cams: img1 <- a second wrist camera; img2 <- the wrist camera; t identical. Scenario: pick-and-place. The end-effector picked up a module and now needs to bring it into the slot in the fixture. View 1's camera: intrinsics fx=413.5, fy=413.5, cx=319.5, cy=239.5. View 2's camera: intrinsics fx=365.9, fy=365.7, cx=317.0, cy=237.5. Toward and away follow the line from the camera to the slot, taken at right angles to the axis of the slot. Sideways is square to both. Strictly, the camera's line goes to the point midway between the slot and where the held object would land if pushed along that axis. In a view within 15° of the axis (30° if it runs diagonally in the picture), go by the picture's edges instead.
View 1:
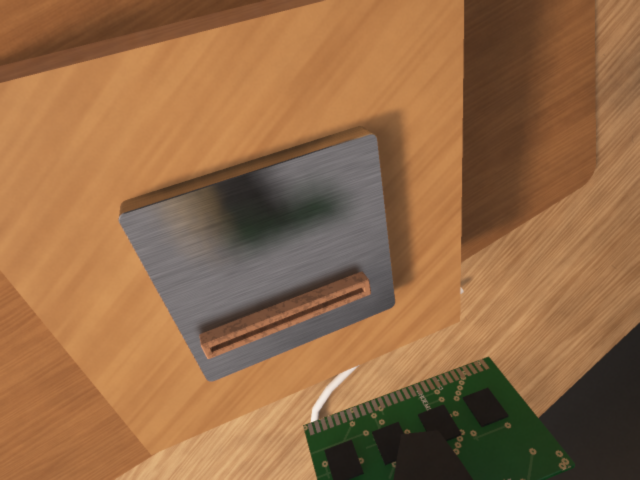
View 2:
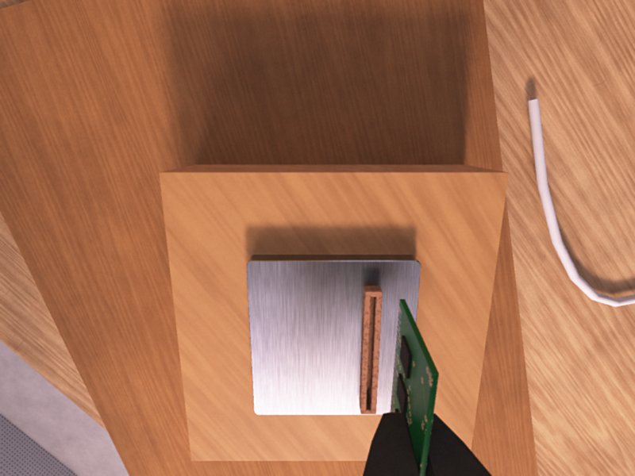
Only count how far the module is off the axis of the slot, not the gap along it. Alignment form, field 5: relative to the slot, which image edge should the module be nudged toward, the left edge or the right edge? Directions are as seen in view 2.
Left edge

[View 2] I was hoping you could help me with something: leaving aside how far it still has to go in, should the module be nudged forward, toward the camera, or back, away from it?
back

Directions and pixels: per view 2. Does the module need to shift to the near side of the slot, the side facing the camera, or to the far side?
far

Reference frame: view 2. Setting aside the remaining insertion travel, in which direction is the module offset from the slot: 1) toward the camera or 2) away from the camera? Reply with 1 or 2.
1

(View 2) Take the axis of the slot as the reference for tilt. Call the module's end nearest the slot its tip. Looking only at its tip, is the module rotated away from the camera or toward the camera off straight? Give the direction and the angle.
Toward the camera, 4°

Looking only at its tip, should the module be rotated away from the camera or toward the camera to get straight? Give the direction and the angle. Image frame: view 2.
Away from the camera, 4°

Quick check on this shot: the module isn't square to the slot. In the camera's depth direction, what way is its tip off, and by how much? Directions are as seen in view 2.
Toward the camera, 4°
